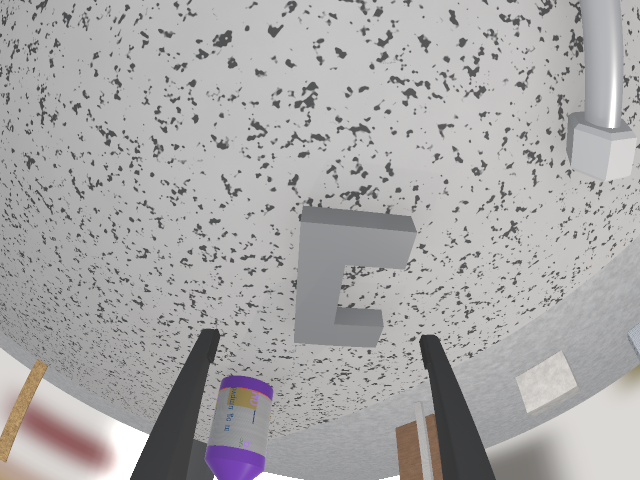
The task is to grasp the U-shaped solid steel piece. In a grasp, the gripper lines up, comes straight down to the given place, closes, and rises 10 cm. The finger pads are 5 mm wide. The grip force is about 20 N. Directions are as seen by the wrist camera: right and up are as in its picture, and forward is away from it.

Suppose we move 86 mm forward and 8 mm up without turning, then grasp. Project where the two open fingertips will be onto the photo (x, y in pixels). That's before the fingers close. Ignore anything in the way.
(256, 287) and (383, 290)

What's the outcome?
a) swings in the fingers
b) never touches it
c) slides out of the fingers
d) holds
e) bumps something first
d

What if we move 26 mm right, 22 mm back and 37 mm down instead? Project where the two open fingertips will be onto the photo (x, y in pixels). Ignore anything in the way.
(272, 431) and (480, 422)

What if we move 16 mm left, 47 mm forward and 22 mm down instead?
(219, 343) and (367, 350)

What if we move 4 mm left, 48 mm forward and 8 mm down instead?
(237, 322) and (387, 327)

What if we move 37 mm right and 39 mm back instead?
(293, 371) and (538, 357)
